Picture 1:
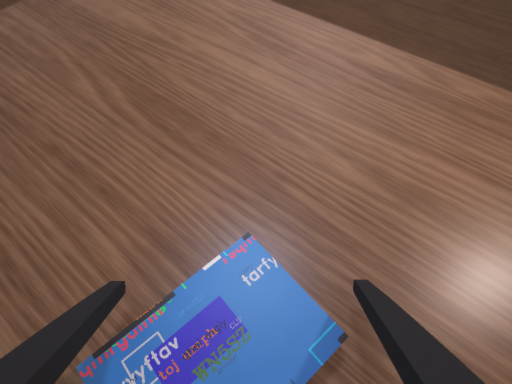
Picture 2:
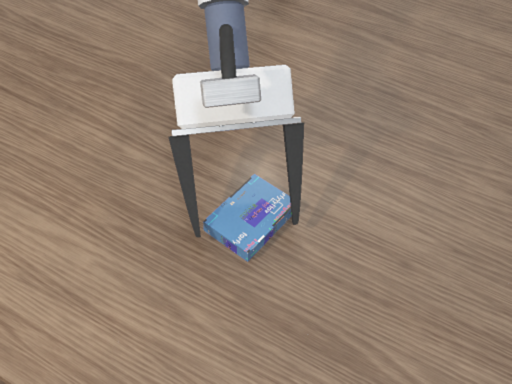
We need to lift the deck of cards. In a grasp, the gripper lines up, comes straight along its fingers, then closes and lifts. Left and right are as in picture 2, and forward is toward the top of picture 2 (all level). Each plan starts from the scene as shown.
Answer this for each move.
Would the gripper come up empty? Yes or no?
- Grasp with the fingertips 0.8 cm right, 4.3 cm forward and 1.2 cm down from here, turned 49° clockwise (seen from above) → No
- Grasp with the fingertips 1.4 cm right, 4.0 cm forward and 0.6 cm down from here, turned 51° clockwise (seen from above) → No
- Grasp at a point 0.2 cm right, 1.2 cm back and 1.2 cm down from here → Yes
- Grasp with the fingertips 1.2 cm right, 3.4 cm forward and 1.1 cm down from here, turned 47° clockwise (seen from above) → No
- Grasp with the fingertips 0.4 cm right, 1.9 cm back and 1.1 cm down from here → Yes
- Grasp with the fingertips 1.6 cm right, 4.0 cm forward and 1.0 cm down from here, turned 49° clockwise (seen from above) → No
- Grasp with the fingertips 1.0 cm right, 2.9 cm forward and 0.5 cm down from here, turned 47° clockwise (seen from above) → No
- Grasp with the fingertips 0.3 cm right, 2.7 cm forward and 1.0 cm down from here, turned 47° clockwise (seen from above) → No
